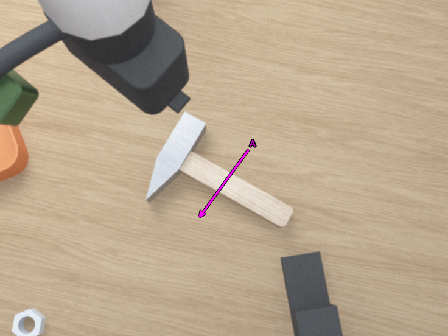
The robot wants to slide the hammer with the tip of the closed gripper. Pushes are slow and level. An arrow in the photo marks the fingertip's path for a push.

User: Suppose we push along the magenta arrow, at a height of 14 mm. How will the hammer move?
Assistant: It slides, and turns clockwise by about 45° (seen from above).
